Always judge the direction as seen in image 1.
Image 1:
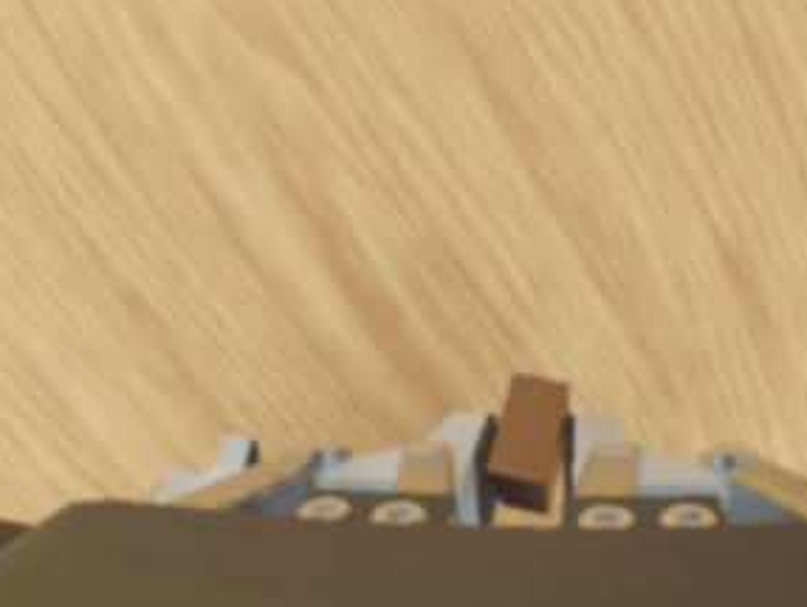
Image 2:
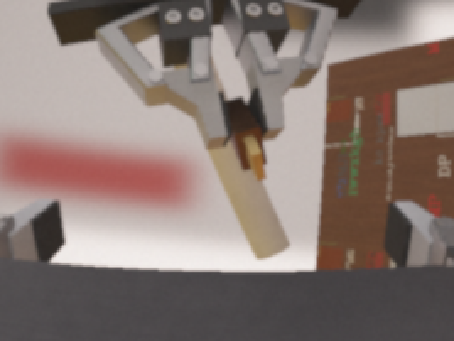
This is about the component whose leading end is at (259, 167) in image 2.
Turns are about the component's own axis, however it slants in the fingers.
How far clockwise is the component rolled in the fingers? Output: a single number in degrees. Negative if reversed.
12
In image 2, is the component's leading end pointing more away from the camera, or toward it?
toward
